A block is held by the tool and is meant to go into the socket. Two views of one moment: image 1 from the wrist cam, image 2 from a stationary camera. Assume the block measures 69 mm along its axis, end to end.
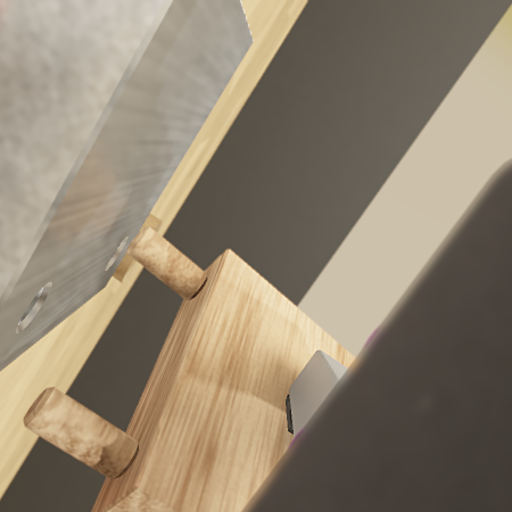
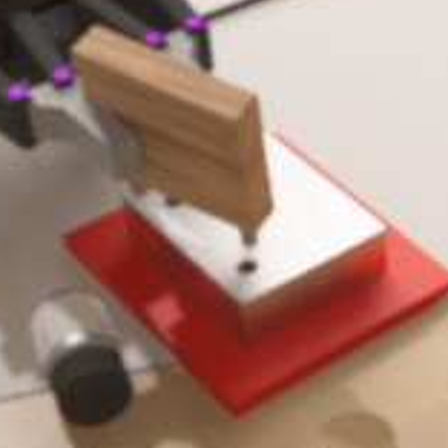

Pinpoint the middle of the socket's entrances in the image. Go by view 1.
(83, 275)
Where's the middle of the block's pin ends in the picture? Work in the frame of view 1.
(93, 307)
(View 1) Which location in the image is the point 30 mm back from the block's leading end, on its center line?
(245, 418)
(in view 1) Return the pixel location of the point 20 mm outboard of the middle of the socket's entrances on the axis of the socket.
(194, 346)
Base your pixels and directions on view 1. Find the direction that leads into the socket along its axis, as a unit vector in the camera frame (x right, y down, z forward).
[-0.81, -0.53, -0.26]
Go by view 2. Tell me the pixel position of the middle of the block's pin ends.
(194, 216)
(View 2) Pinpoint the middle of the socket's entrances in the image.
(210, 233)
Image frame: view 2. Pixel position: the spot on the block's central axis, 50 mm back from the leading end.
(172, 114)
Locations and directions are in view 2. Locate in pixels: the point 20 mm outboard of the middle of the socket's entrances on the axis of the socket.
(203, 185)
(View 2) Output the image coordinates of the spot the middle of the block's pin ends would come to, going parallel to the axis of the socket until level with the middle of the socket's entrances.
(196, 226)
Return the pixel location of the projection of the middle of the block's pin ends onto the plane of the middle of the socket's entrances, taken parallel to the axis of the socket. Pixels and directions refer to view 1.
(67, 291)
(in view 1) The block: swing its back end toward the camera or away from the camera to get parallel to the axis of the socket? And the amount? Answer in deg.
Toward, 11 deg
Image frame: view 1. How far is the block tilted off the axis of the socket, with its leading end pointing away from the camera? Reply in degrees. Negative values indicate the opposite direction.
-11
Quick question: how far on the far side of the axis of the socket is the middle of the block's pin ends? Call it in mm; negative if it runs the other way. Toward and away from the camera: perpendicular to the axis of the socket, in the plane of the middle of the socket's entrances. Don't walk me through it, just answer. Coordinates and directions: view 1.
-5
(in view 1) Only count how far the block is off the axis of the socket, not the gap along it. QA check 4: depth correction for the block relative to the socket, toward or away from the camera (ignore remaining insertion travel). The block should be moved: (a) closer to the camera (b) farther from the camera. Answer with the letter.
b
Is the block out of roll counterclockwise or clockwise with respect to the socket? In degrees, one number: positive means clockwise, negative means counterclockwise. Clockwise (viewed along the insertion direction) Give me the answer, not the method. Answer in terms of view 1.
-21
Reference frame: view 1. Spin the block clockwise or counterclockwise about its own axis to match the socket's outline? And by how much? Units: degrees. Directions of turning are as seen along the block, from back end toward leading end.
Clockwise, 21 deg
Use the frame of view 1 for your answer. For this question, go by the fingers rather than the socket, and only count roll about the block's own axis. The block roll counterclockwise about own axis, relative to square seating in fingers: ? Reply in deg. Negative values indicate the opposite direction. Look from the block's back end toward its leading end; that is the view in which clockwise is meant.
24
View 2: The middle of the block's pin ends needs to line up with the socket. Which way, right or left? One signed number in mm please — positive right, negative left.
4
